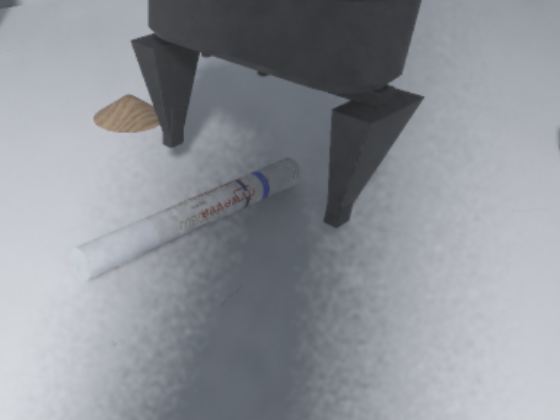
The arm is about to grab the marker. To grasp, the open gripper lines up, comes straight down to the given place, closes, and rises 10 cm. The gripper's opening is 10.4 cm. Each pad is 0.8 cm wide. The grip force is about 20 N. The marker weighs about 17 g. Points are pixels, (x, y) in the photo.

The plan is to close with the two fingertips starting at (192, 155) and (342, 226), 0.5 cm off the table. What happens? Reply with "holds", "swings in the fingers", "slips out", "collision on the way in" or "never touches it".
holds
